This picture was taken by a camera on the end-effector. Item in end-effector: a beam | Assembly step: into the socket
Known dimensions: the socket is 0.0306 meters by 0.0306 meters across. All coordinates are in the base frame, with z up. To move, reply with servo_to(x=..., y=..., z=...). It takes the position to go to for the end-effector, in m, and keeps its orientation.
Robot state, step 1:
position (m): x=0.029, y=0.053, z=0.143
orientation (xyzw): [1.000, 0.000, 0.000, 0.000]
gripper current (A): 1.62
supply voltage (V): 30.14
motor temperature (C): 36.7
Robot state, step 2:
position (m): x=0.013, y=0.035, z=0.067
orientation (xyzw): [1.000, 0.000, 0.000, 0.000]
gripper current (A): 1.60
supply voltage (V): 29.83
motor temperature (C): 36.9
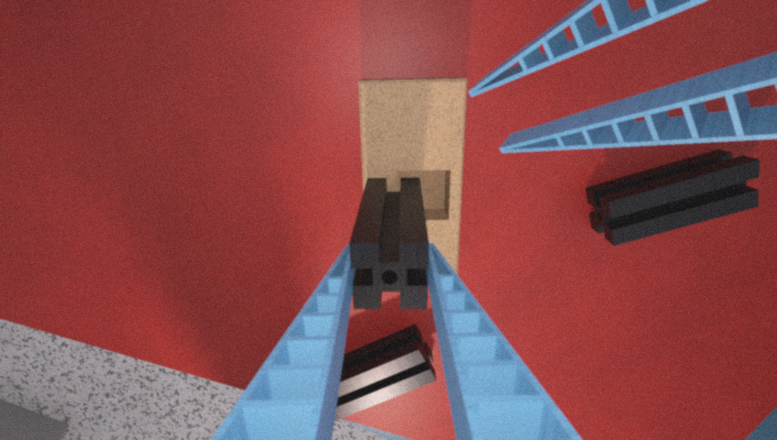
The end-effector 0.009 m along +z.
servo_to(x=0.013, y=0.035, z=0.076)
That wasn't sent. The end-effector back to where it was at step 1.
servo_to(x=0.029, y=0.053, z=0.143)
